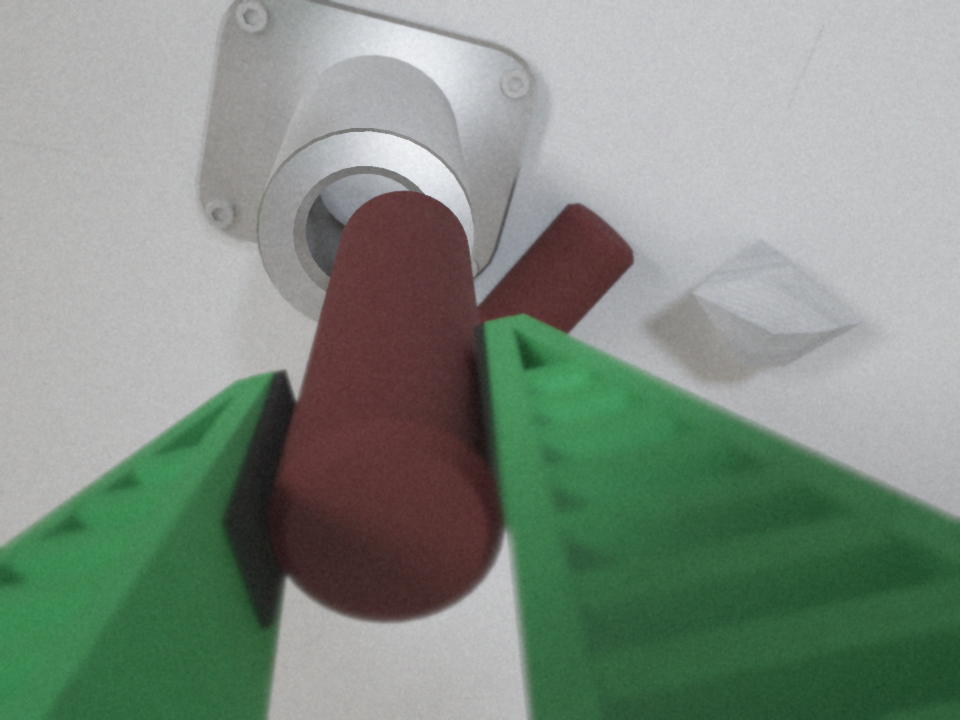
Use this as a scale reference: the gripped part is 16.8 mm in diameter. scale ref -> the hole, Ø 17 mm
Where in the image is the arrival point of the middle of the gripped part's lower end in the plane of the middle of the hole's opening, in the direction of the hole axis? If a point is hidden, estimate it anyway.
(404,230)
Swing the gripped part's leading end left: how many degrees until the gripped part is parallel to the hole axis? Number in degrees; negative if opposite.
1.4
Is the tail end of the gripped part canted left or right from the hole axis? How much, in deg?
left, 1.4°
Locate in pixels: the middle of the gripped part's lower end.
(404,251)
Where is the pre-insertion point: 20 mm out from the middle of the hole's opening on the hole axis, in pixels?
(362,294)
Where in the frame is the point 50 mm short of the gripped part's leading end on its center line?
(394,419)
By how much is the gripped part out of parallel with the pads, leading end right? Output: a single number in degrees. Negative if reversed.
0.2
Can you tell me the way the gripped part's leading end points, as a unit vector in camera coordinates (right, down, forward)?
[-0.05, -0.38, 0.92]
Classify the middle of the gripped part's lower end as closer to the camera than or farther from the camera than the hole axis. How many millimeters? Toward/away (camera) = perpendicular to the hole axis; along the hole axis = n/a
closer, 1.3 mm
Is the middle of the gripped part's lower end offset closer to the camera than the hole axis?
yes
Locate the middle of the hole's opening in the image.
(367,237)
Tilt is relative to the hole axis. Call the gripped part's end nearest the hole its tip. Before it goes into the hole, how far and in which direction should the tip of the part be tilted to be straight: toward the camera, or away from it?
3.8° toward the camera
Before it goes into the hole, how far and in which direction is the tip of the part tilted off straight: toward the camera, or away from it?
3.8° away from the camera
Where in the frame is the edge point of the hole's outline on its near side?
(369,177)
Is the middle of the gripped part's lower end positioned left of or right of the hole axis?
right
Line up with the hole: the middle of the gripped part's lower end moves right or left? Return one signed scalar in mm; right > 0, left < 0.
-5.0
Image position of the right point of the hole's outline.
(428,240)
